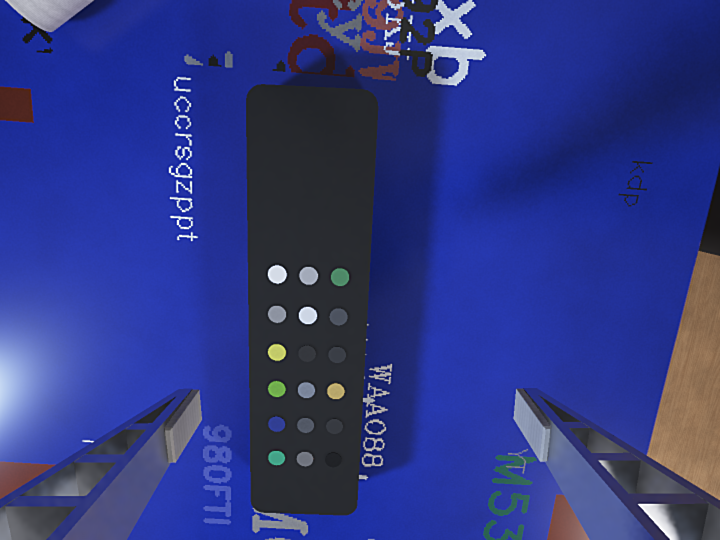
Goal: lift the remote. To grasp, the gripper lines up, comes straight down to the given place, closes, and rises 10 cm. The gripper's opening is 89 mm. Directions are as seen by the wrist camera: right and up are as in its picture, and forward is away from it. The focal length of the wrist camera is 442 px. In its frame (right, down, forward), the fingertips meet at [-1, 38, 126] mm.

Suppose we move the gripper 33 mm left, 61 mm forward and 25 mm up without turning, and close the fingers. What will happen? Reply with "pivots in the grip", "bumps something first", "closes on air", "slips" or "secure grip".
secure grip

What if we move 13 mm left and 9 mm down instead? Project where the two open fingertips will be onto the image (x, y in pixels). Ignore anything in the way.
[156, 435] and [469, 434]

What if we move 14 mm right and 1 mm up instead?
[252, 401] and [565, 400]

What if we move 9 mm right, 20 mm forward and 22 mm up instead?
[249, 319] and [519, 318]

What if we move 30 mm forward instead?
[231, 378] and [484, 377]

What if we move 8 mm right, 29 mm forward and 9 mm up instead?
[255, 352] and [509, 352]

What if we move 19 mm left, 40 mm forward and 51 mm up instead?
[188, 235] and [425, 234]

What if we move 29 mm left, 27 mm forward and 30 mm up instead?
[145, 293] and [404, 293]
